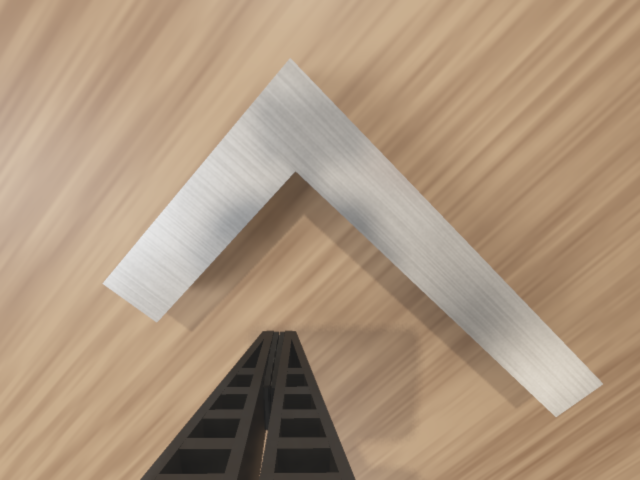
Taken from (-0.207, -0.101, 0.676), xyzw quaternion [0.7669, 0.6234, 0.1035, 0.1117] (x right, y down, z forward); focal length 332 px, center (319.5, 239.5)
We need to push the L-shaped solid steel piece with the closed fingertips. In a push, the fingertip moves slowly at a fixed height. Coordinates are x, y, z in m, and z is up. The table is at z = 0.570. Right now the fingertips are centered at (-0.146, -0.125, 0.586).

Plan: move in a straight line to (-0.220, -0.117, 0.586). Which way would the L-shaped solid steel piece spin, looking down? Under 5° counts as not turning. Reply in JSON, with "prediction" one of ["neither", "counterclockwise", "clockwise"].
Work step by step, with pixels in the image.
The push goes from (279, 349) to (239, 94).
In the image, it goes mostly up.
The center of mass is at (366, 245). Projected to the push's height, it's at (368, 251).
The push's line passes left of the center of mass.
Pushing up, left of the center of mass, turns it clockwise.
Answer: {"prediction": "clockwise"}

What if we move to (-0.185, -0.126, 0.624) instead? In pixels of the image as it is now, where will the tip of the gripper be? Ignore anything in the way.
(198, 299)

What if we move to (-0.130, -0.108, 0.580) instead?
(338, 367)

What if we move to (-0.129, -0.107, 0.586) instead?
(343, 382)

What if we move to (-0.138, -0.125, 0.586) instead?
(286, 371)
